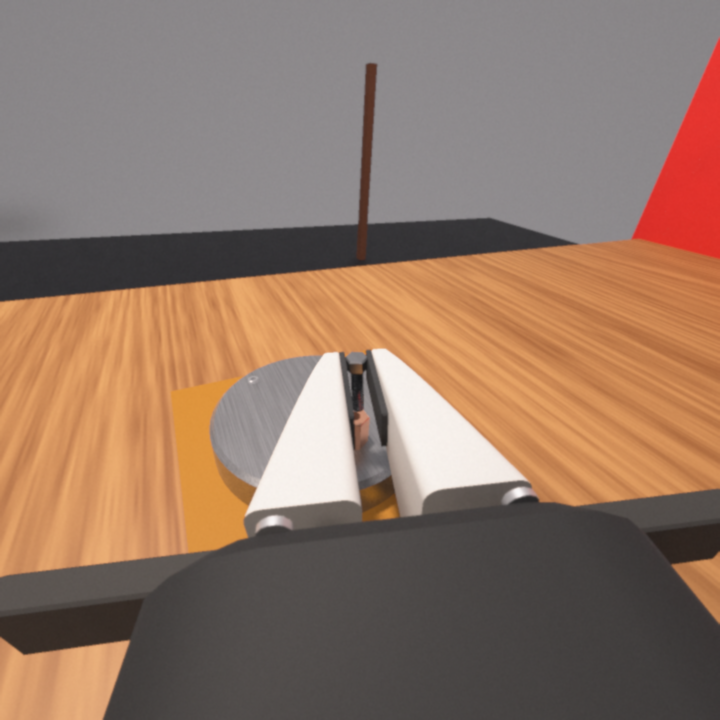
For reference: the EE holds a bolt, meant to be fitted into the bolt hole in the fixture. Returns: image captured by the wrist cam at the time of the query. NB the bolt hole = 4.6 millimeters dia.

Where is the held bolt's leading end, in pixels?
[358, 408]

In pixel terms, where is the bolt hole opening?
[354, 415]

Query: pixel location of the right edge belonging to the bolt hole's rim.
[360, 416]

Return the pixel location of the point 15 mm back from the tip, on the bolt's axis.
[356, 369]

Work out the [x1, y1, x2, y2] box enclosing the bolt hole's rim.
[347, 411, 360, 420]

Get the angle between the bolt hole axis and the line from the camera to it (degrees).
49°

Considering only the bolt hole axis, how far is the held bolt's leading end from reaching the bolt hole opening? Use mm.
7.2 mm

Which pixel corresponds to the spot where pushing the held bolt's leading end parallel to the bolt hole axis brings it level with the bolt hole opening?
[356, 425]

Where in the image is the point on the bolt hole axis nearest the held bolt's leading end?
[354, 399]

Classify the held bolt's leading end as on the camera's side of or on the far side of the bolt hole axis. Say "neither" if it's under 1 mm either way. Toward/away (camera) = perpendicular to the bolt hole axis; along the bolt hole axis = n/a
camera's side

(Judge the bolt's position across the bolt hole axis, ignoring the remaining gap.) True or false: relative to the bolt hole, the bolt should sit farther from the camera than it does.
True

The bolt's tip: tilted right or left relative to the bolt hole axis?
right

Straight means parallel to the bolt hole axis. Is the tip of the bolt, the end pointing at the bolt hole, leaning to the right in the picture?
Yes

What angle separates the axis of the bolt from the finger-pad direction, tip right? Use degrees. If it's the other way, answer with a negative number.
0
